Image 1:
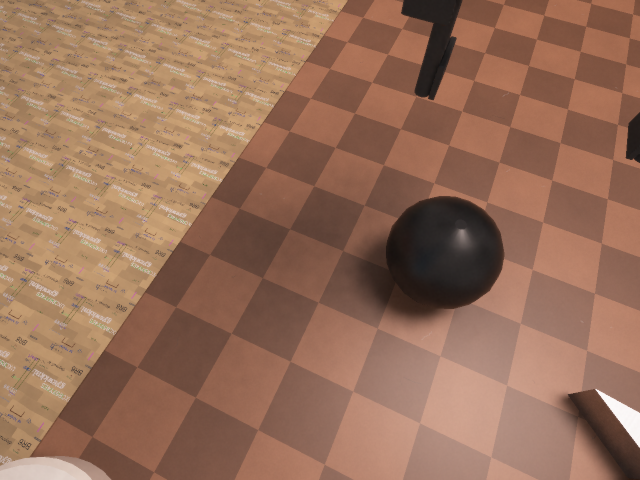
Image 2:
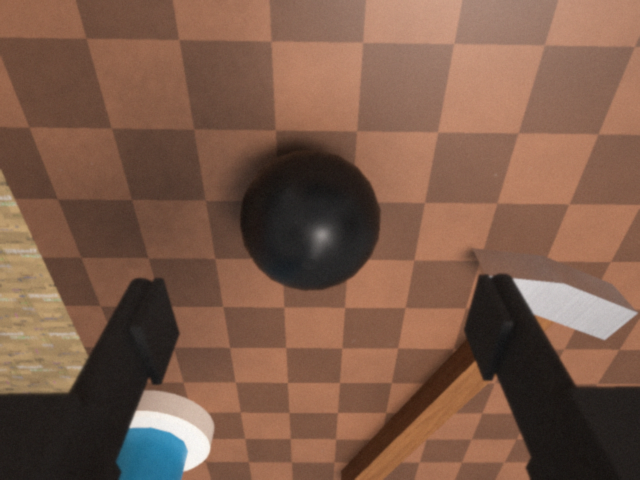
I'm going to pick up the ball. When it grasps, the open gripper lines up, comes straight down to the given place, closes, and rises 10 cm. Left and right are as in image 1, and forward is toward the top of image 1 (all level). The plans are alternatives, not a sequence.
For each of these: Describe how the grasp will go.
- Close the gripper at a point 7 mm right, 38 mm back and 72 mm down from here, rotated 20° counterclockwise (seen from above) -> A finger hits the ball on the way in.
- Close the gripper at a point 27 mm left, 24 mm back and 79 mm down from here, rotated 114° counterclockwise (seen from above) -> It's held firmly, and lifts cleanly.
